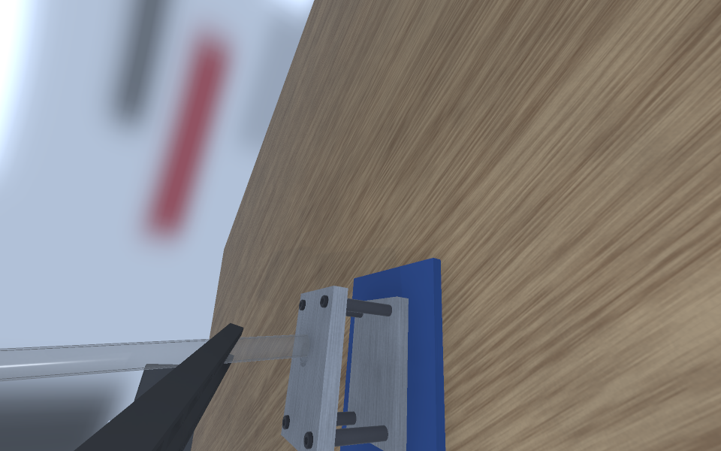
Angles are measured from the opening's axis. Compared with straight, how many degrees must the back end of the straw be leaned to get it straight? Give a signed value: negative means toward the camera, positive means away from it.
-5°

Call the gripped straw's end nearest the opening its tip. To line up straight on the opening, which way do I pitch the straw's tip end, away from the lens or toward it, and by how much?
Away from the lens, 5°

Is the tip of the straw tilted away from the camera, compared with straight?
No

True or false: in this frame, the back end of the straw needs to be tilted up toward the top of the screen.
True

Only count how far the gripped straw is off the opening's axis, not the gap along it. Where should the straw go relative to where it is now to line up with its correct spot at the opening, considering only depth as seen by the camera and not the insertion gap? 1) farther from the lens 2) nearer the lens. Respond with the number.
1

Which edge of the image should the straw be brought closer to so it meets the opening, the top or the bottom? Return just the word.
bottom
